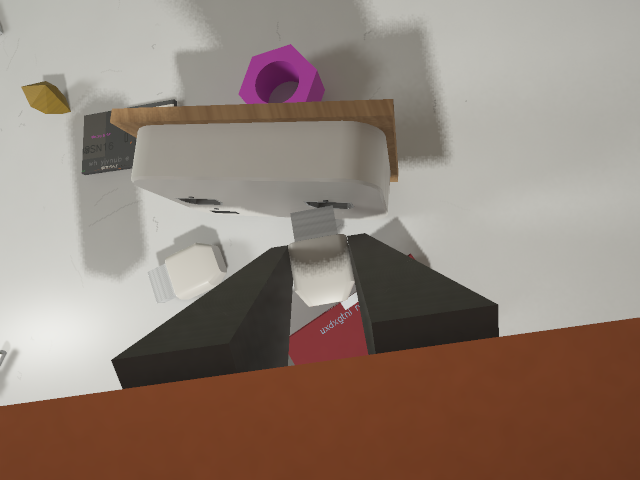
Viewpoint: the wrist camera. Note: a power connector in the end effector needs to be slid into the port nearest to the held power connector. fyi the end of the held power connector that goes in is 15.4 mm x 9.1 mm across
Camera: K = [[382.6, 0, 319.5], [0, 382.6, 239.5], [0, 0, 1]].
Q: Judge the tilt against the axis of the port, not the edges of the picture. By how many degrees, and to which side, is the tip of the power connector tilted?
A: 14° to the left
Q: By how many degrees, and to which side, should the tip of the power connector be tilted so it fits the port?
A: 14° to the right
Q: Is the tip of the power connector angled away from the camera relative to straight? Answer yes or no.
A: yes
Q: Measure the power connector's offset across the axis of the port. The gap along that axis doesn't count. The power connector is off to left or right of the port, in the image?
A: Left
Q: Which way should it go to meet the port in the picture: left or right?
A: Right
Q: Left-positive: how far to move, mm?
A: -6.2 mm
